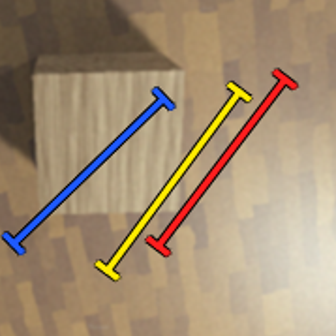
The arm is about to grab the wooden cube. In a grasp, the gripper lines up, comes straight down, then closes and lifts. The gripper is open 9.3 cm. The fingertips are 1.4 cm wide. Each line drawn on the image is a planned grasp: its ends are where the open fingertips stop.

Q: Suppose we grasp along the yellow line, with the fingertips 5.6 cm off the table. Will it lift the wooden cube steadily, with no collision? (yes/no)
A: no
